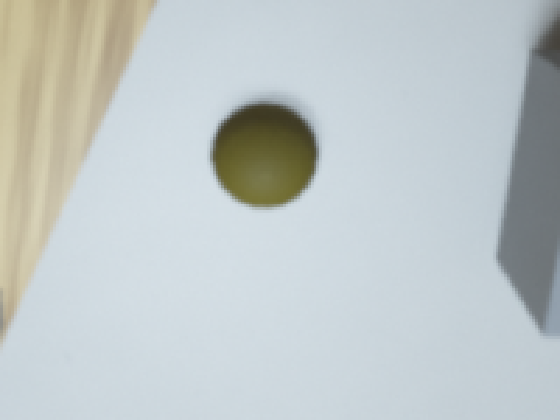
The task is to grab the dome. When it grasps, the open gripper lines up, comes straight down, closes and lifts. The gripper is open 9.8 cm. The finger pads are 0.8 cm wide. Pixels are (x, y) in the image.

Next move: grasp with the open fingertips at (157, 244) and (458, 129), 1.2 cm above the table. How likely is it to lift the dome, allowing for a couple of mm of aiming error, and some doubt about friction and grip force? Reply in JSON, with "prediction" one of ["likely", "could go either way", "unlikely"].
{"prediction": "unlikely"}
